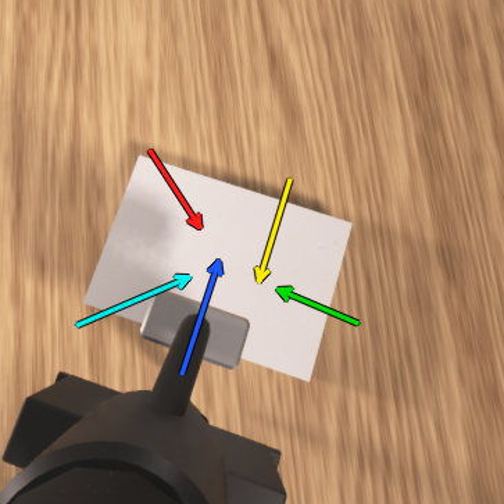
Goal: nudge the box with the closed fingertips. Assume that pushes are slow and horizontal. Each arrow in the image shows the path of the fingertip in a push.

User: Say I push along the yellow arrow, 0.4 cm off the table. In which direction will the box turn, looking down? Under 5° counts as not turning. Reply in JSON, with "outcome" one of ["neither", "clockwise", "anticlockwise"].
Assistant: {"outcome": "clockwise"}
